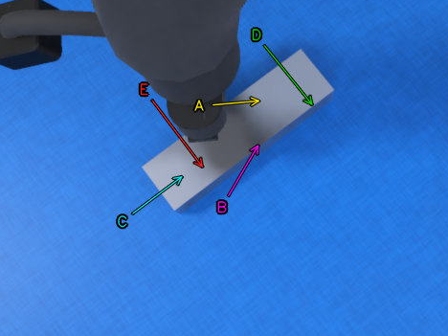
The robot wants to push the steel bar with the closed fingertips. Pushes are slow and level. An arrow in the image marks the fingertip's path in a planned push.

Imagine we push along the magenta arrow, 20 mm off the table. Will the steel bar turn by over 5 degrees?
No
